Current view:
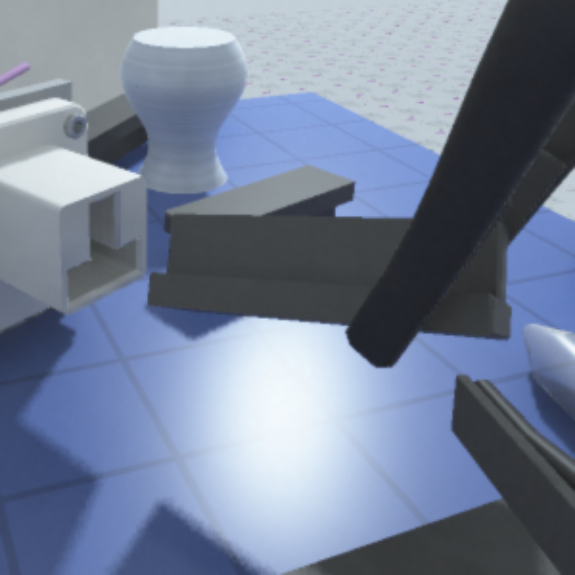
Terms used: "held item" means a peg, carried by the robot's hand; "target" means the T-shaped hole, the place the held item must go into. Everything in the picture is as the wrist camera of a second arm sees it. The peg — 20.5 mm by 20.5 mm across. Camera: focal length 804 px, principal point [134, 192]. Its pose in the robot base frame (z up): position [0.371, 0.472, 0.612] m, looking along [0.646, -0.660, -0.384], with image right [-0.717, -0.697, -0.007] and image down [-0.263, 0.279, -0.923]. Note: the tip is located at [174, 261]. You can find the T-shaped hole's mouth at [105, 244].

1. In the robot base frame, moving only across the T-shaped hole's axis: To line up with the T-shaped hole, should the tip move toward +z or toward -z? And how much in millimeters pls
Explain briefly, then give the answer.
Move toward the bottom of the picture ≈ 2.5 mm, along [0.00, 0.58, -0.82]
Move away from the viewer ≈ -8.2 mm, along [0.00, -0.82, -0.58]
z: 2.5 × -0.82 + -8.2 × -0.58 = 2.7 mm
=> 2.7 mm +z
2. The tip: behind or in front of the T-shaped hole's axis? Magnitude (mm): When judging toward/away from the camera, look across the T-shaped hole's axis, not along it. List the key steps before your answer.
Tip at [174, 261], T-shaped hole at [105, 244]
Gap along the axis ≈ 13.2 mm
Pushed straight in, it lands at [131, 243]
Its miss has a component of 23.0 px away from the viewer
Scale that way ≈ 2.81 px/mm
Offset = 23.0 / 2.81 = 8.2 mm
=> 8.2 mm behind
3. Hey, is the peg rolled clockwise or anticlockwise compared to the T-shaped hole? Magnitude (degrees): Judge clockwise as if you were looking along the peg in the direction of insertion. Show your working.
Across its tip, its midline runs from [169, 305] to [178, 219]
Matched to the T-shaped hole, that would run from [180, 301] to [167, 221]
So it's rolled about 29° clockwise
=> 29° clockwise
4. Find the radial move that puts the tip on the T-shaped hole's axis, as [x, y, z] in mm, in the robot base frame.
[0.0, 8.1, 2.7]
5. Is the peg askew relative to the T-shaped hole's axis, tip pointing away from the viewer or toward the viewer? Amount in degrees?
4° toward
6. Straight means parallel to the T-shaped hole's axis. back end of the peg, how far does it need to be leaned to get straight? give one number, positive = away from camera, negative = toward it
-4°
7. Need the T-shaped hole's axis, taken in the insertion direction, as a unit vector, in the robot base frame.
[1.00, 0.00, 0.00]
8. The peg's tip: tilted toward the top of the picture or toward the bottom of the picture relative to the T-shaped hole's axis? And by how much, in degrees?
17° down
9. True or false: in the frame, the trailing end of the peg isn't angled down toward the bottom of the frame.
True
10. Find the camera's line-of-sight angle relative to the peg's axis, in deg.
60
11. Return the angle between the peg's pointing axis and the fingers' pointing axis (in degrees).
57
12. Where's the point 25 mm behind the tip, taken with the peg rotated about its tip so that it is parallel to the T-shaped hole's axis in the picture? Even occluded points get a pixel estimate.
[266, 301]
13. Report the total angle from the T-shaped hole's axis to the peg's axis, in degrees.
18
